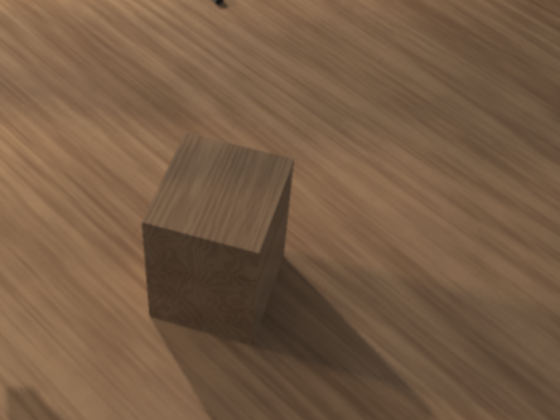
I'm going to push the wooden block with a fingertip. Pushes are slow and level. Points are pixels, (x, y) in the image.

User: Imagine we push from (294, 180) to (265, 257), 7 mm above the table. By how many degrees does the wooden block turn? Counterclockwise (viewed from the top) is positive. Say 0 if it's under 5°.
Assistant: -13
